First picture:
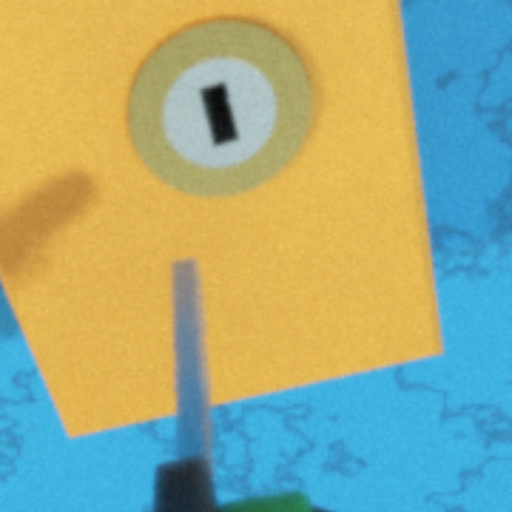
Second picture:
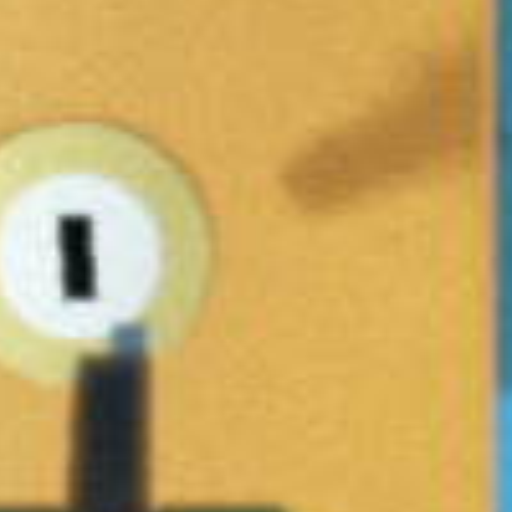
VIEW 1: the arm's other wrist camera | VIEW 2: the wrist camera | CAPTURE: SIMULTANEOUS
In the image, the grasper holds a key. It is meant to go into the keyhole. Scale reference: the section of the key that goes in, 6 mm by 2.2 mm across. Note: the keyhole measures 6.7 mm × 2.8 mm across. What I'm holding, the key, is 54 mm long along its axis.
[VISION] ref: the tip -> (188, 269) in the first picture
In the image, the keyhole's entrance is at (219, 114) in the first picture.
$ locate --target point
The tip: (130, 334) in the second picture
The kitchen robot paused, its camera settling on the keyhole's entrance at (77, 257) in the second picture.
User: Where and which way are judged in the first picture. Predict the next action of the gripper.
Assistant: Roll the key 3.6 degrees counterclockwise, as seen from its back end. Shift the key 3.5 mm right and 1.3 mm towards the camera. Then guide it straight in.
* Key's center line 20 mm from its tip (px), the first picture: (194, 401)
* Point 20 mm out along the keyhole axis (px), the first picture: (223, 219)
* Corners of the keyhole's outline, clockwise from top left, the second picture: (54, 213), (93, 211), (99, 301), (61, 303)
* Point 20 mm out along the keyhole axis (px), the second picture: (72, 322)
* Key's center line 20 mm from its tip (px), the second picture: (123, 431)
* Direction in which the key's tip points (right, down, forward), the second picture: [0.03, -0.40, 0.92]
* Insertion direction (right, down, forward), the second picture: [0.00, -0.38, 0.93]
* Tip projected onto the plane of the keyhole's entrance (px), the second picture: (127, 248)
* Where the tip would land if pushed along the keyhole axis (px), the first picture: (186, 128)

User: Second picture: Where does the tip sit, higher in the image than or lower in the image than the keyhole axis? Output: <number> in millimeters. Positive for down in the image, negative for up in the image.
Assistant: -0.7
